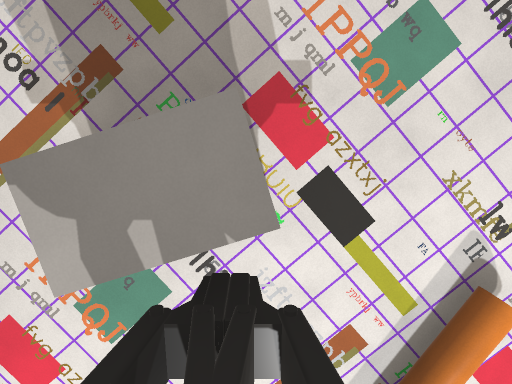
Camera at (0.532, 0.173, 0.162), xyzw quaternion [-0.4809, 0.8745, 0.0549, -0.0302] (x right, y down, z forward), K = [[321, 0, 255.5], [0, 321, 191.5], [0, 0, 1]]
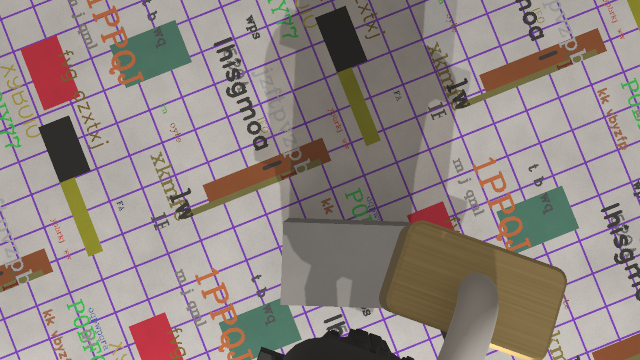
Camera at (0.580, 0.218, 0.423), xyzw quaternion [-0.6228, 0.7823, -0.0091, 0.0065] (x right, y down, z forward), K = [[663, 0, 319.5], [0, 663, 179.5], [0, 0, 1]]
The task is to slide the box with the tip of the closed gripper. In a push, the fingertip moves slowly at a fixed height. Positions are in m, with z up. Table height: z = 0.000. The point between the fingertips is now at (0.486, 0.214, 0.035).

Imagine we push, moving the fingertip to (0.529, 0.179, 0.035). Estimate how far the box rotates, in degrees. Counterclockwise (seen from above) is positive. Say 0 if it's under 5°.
31

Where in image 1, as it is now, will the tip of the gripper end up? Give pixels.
(246, 167)

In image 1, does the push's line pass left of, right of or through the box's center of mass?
Right of it

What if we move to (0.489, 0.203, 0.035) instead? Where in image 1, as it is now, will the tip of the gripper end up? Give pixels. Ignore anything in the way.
(249, 278)

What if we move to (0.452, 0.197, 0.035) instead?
(307, 342)
